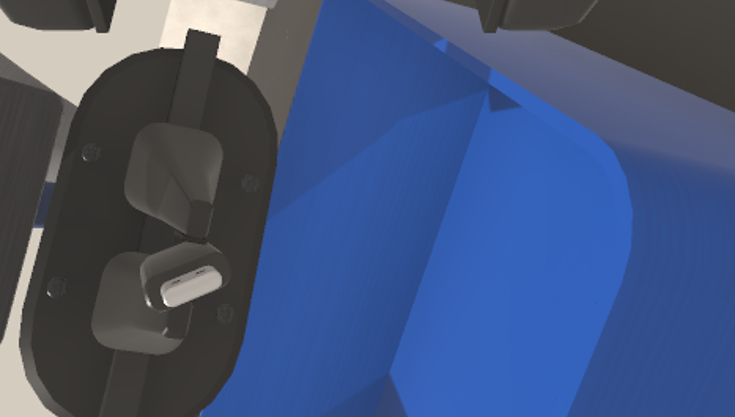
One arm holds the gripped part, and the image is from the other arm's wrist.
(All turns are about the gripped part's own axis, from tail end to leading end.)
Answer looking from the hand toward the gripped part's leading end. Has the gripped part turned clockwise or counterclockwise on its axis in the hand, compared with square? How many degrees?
31 degrees clockwise
